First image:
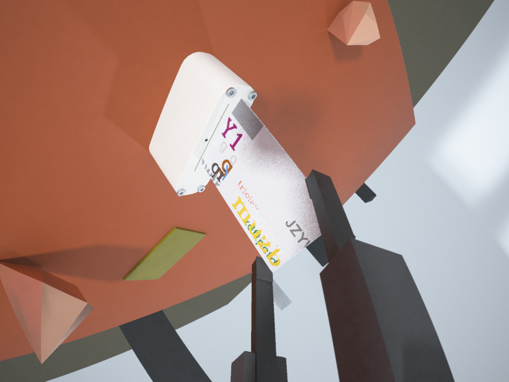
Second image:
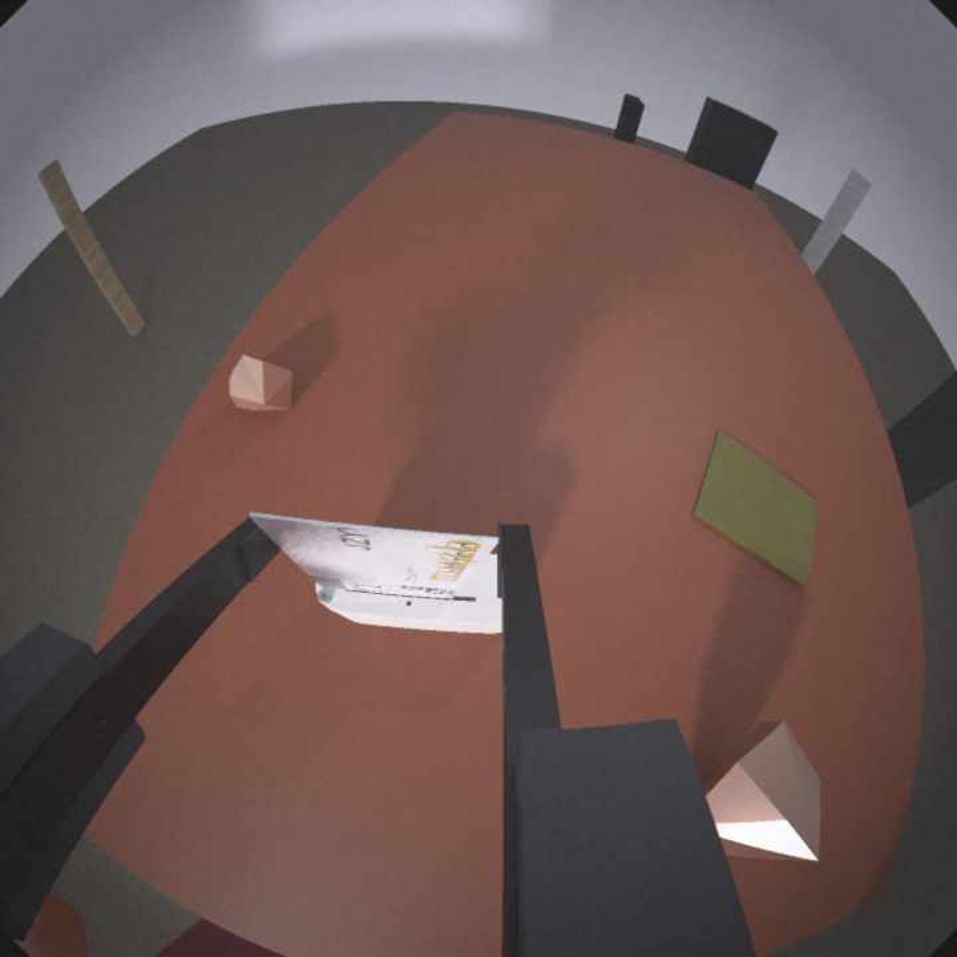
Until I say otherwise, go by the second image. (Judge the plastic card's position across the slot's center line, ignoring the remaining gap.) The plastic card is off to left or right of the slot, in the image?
Left

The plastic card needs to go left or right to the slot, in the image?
Right

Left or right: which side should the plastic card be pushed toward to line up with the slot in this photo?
right

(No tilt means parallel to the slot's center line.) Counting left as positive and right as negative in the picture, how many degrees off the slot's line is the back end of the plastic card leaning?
-6°
